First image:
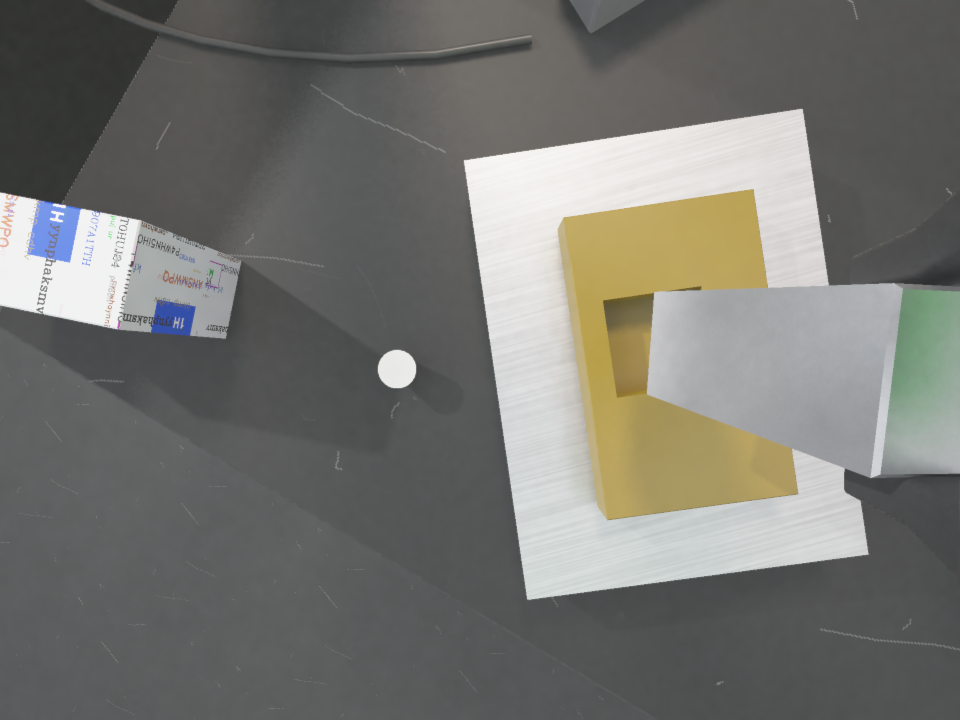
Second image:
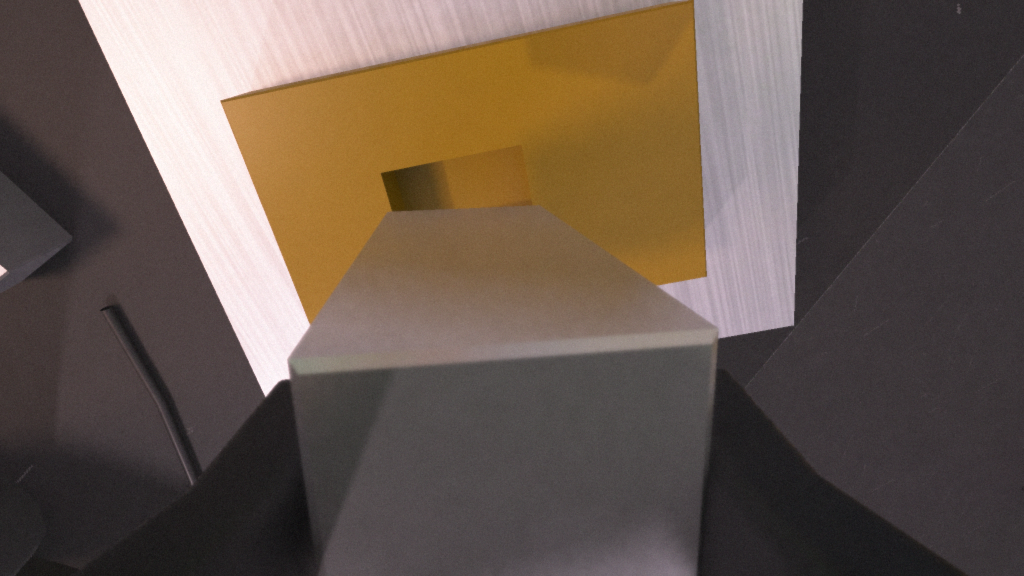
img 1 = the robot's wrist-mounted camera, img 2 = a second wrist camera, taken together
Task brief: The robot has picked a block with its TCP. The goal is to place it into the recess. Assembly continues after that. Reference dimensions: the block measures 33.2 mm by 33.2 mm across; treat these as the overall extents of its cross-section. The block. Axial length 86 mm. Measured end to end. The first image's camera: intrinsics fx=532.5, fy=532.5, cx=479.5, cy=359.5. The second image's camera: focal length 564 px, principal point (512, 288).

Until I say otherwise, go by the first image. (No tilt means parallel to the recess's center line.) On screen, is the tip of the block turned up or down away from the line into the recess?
up

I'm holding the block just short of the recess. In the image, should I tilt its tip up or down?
Down

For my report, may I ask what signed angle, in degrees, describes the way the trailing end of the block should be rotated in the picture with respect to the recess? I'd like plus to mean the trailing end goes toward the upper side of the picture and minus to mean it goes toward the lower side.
+7°

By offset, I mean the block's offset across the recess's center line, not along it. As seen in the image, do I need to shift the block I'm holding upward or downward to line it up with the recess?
upward

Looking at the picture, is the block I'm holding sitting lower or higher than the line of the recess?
lower

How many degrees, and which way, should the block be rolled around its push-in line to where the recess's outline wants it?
10° counterclockwise.

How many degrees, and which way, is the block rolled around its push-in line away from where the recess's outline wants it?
10° clockwise.

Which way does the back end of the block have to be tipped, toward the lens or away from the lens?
Toward the lens

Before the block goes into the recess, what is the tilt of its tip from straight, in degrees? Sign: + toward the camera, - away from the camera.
+10°
